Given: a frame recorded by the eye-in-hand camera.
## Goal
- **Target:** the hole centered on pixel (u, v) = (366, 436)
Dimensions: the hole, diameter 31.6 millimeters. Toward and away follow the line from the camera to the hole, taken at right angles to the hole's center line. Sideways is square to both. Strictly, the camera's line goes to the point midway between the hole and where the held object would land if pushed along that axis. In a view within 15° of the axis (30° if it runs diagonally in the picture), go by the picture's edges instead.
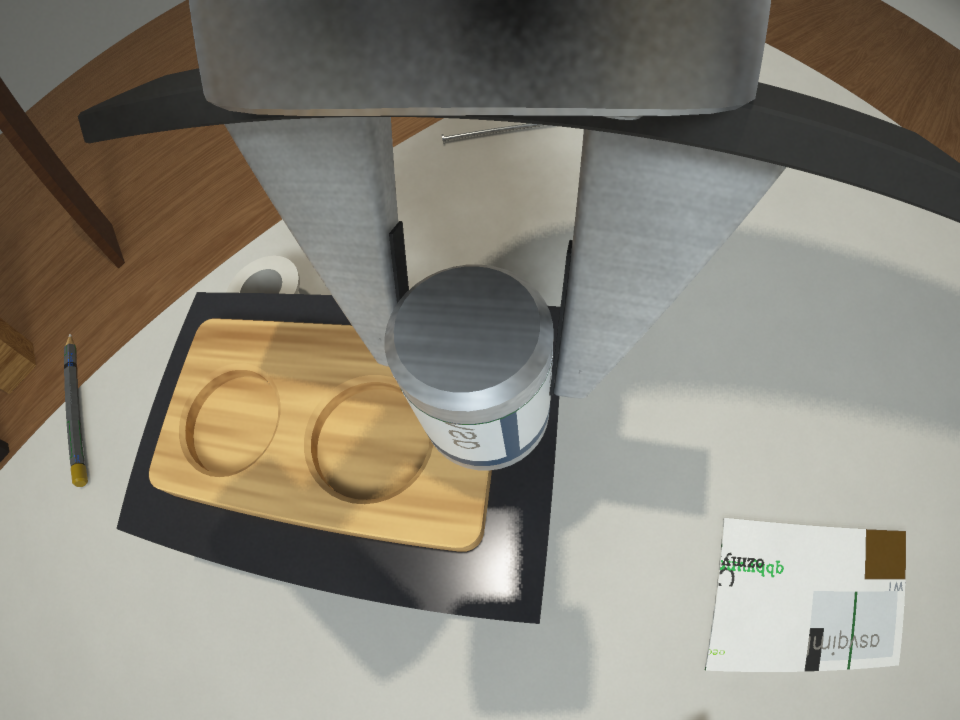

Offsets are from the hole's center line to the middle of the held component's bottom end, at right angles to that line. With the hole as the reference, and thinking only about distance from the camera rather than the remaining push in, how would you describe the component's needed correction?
Further from the camera
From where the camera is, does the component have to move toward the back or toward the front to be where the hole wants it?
back
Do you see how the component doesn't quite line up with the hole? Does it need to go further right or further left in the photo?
It needs to go further left.
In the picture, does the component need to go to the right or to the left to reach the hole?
It needs to go to the left.
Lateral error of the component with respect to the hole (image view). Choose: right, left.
Right
